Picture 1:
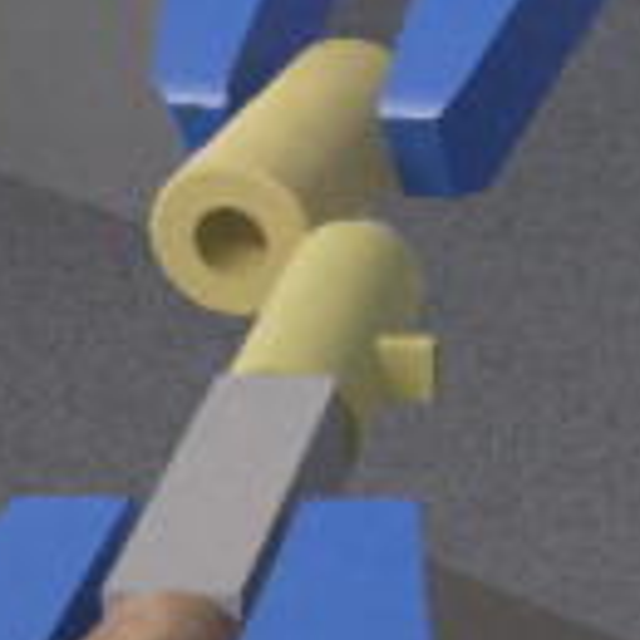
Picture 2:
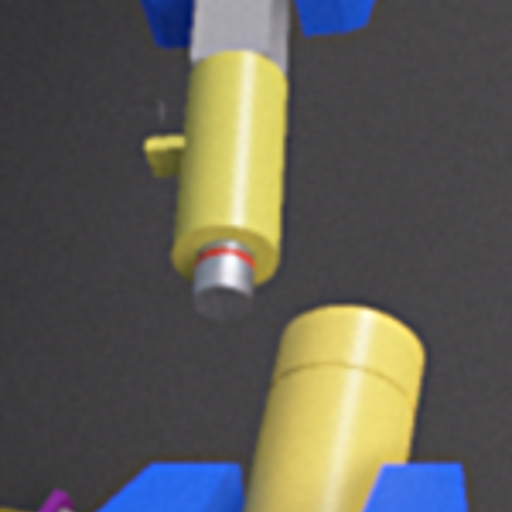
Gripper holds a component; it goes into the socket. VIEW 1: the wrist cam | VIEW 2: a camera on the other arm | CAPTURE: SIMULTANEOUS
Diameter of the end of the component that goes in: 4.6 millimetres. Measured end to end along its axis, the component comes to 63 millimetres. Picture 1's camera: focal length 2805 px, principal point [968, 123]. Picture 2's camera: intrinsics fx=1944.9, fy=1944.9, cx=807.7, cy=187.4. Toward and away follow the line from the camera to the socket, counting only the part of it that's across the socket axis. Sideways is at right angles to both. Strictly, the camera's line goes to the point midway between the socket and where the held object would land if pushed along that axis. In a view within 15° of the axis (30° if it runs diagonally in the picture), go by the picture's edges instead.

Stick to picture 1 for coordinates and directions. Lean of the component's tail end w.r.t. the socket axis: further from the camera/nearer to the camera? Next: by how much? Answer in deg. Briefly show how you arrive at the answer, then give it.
If it were straight, the component would be seen about 31° from end-on
It's seen about 26° from end-on
Its tail end leans 31 - 26 = 5° nearer to the camera, so its tip points further from the camera
Final answer: 5° nearer

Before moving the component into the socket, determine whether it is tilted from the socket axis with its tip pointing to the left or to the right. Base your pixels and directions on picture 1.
Left

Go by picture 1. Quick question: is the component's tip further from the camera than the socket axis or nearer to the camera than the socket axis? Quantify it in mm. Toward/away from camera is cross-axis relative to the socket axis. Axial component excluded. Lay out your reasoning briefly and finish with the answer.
Picture 1: tip at [370, 251], socket at [230, 242]
Picture 2: tip at [222, 302], socket at [353, 347]
Let g be the gap along the axis, d the offset away from picture 1's camera, and s the offset to the right in picture 1
s ≈ 7.0 mm
In picture 1 it looks -5.3 mm out along the axis: 0.54 g + 0.84 d - 0.03 s = -5.3
In picture 2 it looks 1.7 mm out along the axis: 0.8 g - 0.32 d - 0.5 s = 1.7
Solving: g = 3.2 mm, d = -8.1 mm
Final answer: 8.1 mm nearer
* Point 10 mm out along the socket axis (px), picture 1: [168, 308]
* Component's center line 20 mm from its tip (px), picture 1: [302, 394]
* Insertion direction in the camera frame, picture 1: [0.14, -0.36, 0.92]
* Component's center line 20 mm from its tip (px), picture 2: [235, 123]
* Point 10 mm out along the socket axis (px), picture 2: [372, 251]
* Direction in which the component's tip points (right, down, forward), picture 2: [0.14, 0.73, -0.66]
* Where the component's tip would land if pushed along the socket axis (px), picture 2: [213, 335]
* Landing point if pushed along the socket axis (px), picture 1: [387, 230]

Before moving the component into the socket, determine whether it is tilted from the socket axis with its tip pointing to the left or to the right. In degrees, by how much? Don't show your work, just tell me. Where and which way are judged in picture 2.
8° right

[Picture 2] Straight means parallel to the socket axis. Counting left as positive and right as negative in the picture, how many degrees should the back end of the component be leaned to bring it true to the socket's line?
-8°
